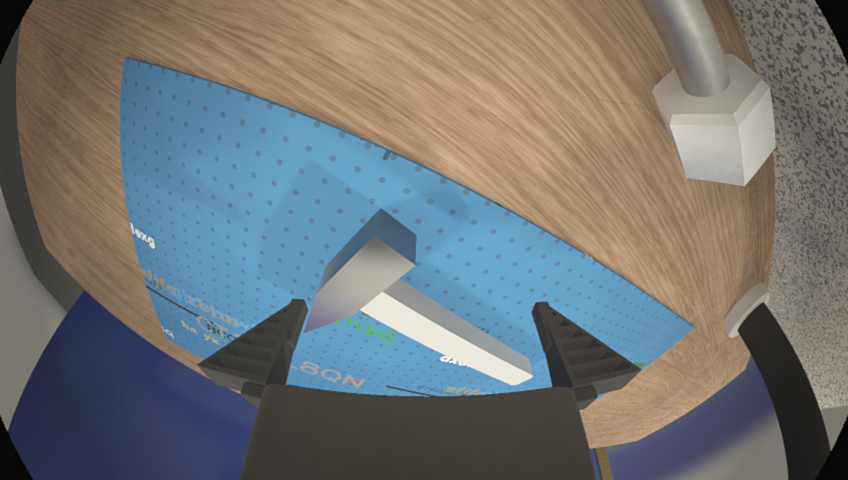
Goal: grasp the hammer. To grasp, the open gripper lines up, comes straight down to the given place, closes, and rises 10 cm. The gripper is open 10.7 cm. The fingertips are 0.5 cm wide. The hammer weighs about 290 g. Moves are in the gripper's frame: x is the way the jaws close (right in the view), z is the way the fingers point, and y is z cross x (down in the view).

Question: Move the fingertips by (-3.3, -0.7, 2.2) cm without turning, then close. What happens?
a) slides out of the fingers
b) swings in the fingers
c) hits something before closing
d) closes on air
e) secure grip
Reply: e

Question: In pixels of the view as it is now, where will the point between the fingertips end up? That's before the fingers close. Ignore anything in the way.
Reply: (353, 264)

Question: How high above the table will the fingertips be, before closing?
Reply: 0.7 cm
